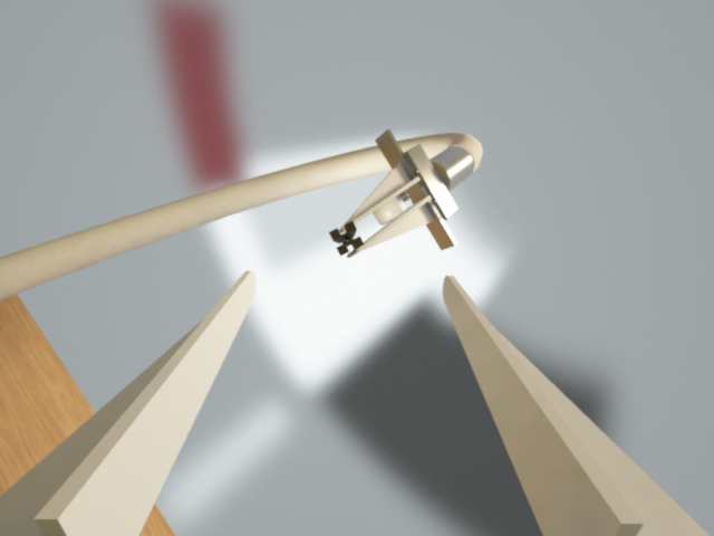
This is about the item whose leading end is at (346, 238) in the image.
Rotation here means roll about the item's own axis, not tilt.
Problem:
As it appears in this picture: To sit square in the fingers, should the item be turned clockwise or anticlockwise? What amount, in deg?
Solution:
Anticlockwise, 7°
